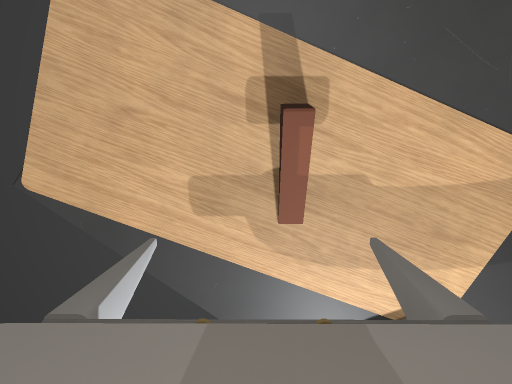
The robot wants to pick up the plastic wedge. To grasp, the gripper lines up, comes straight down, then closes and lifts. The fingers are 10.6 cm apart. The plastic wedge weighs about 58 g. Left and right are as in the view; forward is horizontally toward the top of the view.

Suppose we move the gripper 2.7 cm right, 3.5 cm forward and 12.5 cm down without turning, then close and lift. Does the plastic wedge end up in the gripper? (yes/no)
yes
